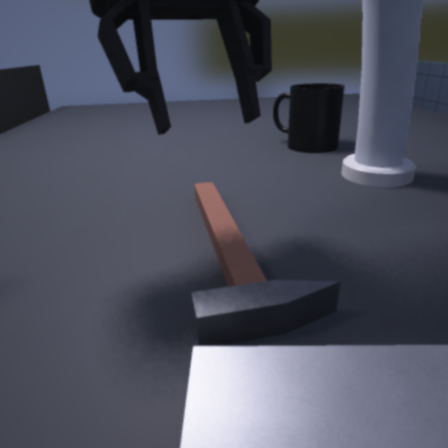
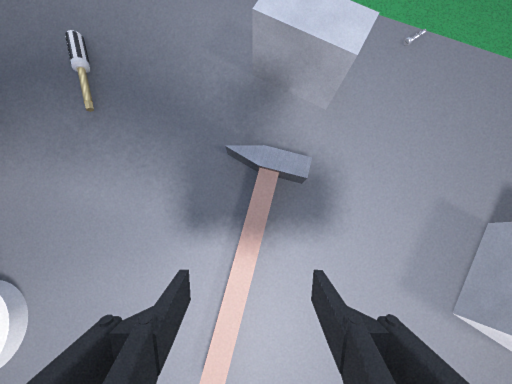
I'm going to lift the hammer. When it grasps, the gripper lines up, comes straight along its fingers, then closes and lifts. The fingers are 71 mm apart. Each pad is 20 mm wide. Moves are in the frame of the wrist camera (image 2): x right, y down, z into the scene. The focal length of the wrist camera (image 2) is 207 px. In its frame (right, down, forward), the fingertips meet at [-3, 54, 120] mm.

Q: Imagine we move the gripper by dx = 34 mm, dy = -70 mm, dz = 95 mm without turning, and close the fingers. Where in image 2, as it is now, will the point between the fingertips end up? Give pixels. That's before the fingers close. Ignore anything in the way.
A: [286, 177]

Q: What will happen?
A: The fingers miss it, and close on air.
